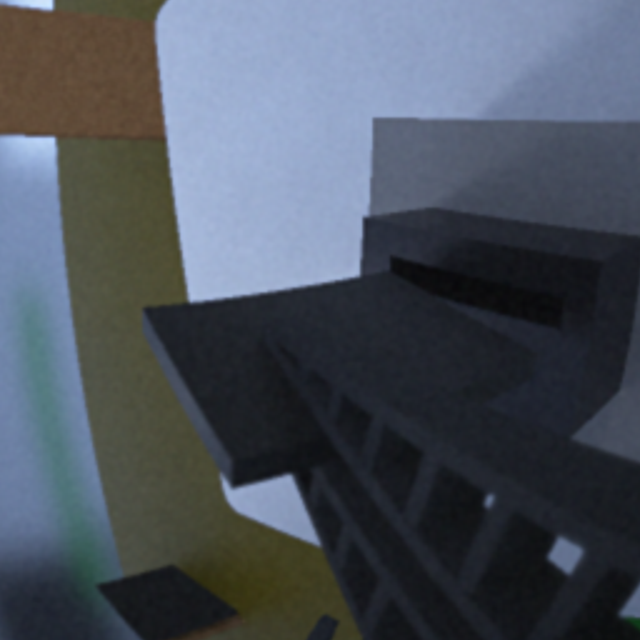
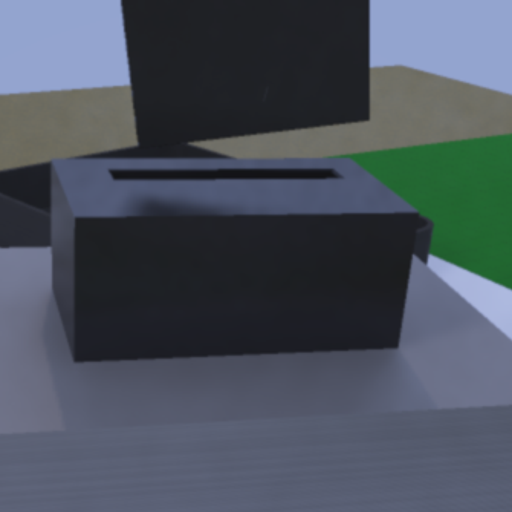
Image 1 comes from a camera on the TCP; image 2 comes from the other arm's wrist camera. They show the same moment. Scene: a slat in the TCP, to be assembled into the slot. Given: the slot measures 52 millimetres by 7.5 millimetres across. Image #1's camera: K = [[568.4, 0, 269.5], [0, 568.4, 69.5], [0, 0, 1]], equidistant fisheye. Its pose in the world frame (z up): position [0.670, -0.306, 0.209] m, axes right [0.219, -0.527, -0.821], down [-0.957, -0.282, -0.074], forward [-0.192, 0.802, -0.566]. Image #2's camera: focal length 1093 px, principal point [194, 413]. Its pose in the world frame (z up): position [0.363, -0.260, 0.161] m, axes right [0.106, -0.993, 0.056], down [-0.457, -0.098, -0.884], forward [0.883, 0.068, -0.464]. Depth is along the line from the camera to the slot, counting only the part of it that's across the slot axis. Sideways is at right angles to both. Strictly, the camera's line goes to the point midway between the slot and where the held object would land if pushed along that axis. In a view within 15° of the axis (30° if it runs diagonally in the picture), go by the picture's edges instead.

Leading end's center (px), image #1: [452, 319]
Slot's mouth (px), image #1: [467, 291]
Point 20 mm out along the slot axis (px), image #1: [414, 309]
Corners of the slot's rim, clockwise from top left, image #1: [391, 257], [563, 298], [558, 330], [390, 283]
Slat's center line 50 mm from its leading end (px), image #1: [249, 371]
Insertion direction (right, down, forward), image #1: [0.82, 0.07, 0.57]
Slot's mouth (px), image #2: [227, 174]
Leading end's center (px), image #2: [252, 130]
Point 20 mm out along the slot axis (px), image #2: [234, 82]
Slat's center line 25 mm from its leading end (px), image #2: [245, 11]
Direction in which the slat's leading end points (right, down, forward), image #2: [0.09, 0.84, 0.53]
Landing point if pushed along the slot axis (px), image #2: [249, 178]
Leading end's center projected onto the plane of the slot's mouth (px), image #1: [479, 309]
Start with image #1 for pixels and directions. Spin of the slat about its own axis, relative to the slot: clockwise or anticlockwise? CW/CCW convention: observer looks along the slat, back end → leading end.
Clockwise
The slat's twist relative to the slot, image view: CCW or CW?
CW
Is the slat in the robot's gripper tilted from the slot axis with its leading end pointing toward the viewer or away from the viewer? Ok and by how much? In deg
Toward, 9.0 degrees
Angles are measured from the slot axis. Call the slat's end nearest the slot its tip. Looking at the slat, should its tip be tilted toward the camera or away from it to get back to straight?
away
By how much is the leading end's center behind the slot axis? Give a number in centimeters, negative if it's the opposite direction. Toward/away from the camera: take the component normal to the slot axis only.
-0.16
